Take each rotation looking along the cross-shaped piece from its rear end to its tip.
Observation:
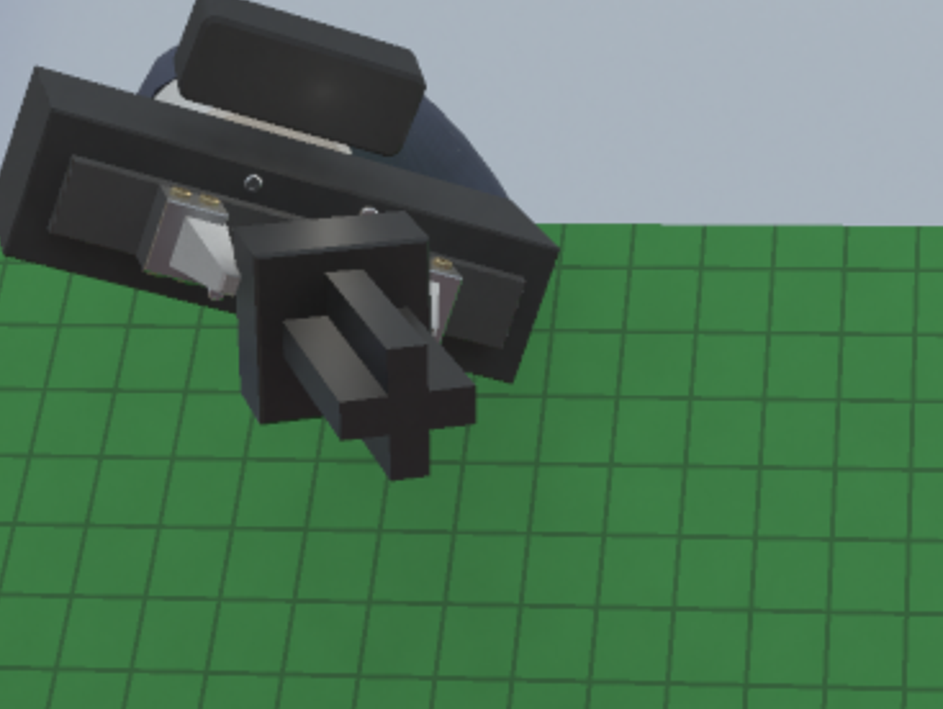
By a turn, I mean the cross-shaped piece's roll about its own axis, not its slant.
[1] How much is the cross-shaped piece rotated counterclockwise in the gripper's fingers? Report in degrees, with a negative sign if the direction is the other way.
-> -20.6
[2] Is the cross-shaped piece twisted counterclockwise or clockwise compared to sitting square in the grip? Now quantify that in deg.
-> clockwise, 20.6°
